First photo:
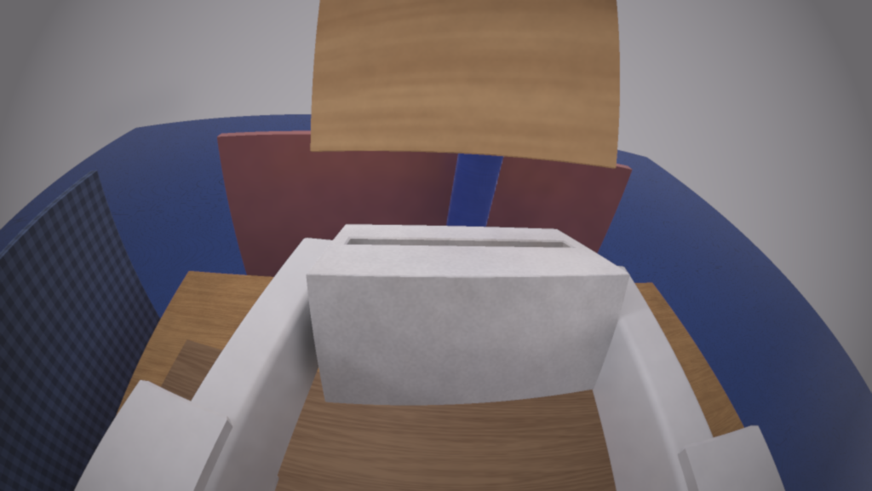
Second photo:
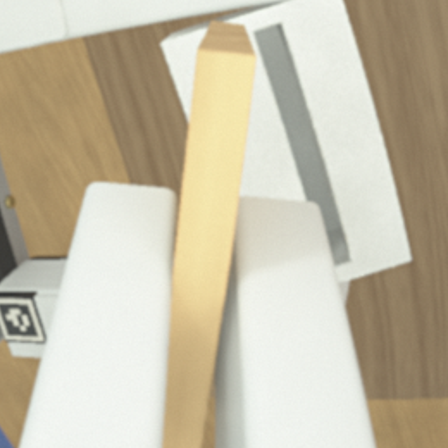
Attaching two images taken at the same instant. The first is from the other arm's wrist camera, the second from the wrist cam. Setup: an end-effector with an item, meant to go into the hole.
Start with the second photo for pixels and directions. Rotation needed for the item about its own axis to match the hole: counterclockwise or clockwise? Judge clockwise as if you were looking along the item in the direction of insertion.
Counterclockwise
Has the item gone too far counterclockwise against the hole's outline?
No
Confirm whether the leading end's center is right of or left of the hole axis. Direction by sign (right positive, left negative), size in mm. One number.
-21.2
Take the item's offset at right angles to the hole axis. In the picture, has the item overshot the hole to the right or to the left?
It has overshot to the left.
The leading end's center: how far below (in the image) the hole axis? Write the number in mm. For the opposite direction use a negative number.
-0.7
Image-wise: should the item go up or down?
Down
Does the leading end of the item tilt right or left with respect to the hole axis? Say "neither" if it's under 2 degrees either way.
neither
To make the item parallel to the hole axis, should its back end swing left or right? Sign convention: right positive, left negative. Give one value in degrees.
0
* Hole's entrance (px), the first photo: (464, 242)
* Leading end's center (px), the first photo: (446, 152)
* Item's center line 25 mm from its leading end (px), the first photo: (451, 22)
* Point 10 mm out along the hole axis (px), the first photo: (466, 203)
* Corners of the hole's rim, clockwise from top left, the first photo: (350, 236), (563, 240), (573, 247), (345, 243)
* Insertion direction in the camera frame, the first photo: [-0.04, 0.96, 0.28]
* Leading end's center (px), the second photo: (211, 173)
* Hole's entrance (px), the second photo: (306, 152)
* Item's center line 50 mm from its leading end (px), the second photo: (198, 285)
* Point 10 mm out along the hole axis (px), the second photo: (311, 163)
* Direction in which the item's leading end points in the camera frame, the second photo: [0.10, -0.29, 0.95]
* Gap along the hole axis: 22.3 mm
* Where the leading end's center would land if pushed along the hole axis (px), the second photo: (213, 146)
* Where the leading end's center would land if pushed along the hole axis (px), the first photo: (441, 269)
